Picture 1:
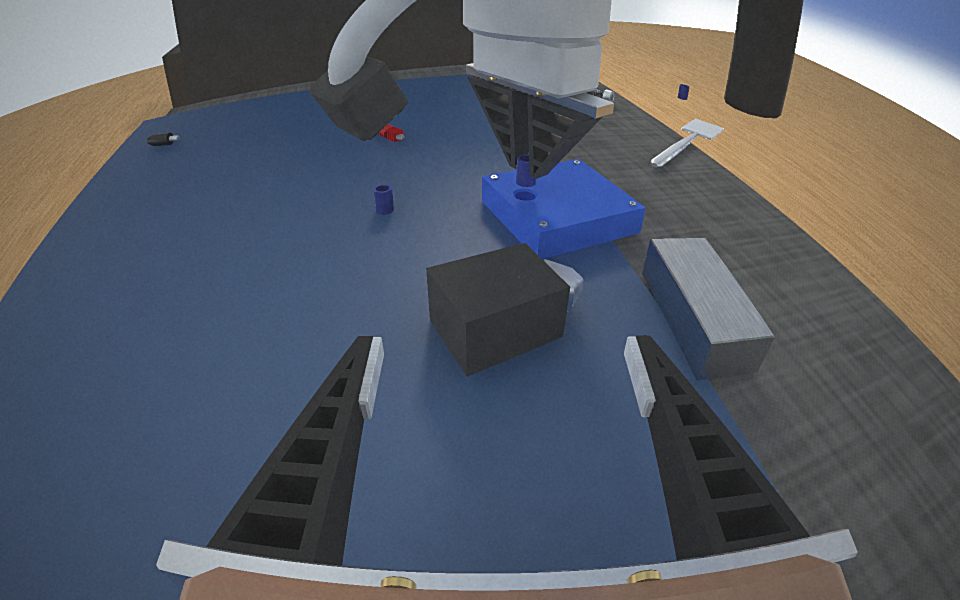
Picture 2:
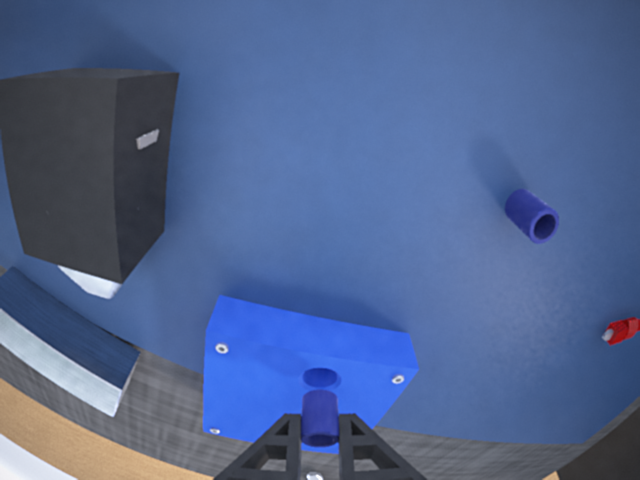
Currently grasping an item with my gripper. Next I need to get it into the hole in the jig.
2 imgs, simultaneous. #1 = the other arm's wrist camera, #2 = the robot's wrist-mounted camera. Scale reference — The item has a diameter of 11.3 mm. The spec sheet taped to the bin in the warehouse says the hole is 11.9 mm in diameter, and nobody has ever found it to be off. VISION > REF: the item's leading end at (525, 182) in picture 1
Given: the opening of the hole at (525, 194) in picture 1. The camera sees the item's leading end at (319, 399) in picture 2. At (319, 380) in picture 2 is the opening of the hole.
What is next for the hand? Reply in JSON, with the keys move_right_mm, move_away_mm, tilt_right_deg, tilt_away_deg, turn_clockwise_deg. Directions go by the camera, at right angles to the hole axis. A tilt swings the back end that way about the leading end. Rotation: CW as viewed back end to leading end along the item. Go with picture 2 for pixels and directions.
{"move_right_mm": 0.0, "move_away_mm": 0.0, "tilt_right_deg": 0, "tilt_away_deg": 0, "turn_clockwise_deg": 0}
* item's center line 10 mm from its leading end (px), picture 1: (526, 166)
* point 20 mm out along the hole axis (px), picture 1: (527, 162)
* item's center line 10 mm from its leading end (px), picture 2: (319, 425)
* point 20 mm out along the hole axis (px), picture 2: (319, 432)
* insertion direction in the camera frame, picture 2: [0.00, -0.49, 0.87]
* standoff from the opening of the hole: 7.6 mm
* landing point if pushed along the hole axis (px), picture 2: (319, 380)
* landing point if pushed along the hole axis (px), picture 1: (525, 194)

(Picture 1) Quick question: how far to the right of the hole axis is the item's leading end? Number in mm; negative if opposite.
0.0
